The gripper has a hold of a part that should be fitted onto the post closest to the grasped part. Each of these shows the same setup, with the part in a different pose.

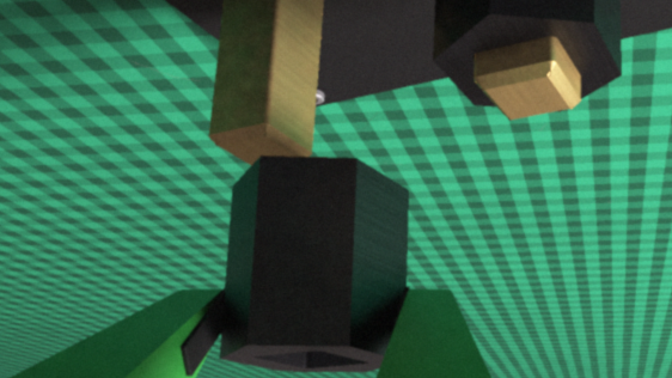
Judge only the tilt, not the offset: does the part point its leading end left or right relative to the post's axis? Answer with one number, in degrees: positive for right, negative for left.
-1

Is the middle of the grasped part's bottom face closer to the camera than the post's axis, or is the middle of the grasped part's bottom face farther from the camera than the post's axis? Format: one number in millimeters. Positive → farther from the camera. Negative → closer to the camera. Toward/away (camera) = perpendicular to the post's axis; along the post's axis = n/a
-7.3

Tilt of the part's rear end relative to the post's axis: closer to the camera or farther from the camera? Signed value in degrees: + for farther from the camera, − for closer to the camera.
1
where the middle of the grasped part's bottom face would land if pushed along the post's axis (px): (324, 143)

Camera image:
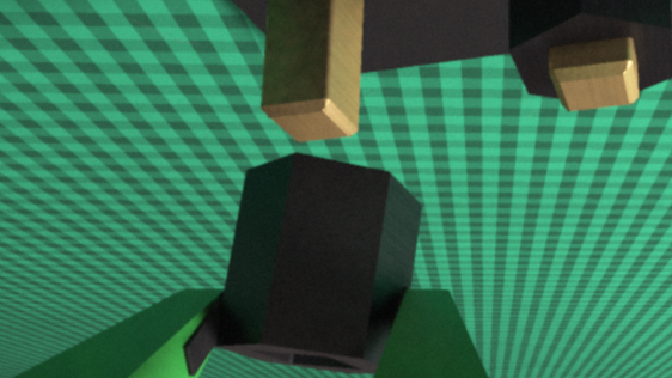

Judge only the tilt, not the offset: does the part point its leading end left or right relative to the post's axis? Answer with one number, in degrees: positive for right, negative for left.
6

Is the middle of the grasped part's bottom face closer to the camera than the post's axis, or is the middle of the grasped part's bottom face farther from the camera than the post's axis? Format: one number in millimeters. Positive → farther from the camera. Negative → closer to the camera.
-5.9

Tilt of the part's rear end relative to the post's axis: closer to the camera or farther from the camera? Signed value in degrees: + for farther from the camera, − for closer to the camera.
3
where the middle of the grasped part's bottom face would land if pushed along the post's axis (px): (340, 115)
